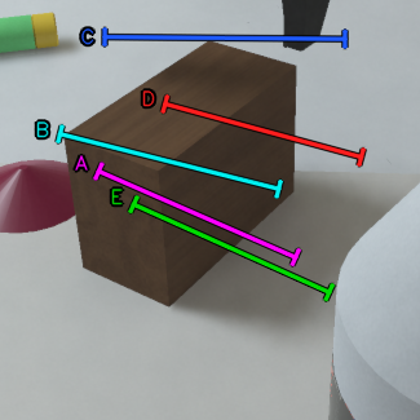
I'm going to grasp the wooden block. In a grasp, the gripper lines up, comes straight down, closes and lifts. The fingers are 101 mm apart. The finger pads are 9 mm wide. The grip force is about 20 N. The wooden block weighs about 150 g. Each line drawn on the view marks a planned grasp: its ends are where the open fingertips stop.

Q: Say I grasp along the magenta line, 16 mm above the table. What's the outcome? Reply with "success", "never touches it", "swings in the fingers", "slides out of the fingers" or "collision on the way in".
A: success
